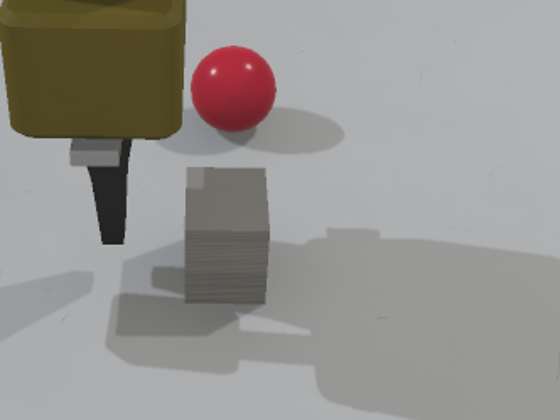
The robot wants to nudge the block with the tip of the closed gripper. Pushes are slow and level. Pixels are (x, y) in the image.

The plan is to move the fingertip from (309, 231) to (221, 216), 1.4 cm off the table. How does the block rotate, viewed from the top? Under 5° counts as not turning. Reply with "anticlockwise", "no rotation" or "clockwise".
anticlockwise

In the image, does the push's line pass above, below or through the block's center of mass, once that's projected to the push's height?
Above it

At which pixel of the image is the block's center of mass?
(225, 234)
